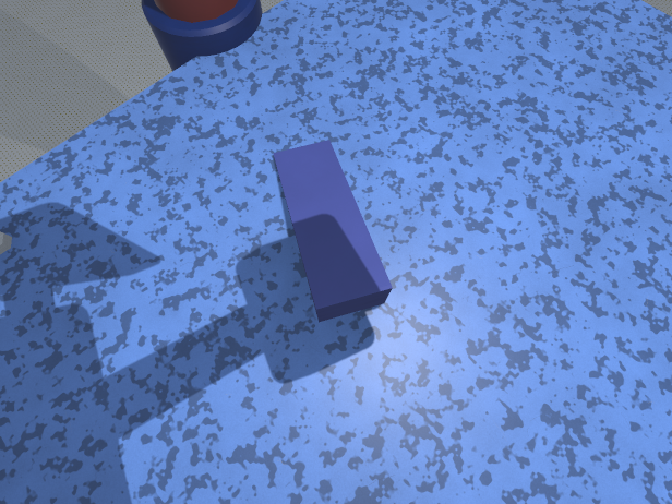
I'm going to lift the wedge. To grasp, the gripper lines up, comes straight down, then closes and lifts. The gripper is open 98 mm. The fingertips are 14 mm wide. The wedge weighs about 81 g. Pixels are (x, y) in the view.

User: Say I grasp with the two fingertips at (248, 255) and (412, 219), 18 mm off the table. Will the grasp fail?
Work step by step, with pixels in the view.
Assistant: Way in: clear.
The fingers overlap it by 8 mm from their tips.
Width at the pads: 40 mm
Once gripped, the pads press on it head-on.
Weight: about 81 g
Center of mass: (331, 240), 1 mm horizontally from the middle of where it's gripped
The pads can hold that.
Answer: No.
